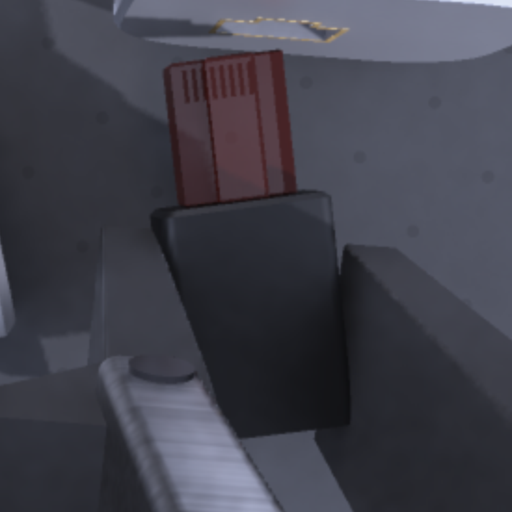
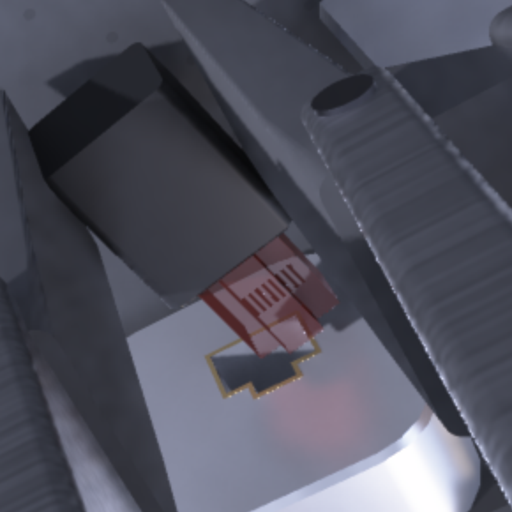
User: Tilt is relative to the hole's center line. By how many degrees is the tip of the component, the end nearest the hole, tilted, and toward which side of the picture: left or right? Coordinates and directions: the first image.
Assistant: 11° to the left

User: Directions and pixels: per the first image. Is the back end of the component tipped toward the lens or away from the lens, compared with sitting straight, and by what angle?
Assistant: Away from the lens, 6°

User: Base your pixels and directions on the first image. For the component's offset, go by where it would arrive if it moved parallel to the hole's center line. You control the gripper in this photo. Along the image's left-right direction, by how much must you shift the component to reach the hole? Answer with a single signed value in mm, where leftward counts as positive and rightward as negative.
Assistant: -5.5 mm

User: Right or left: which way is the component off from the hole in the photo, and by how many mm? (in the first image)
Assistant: Left, 5.5 mm
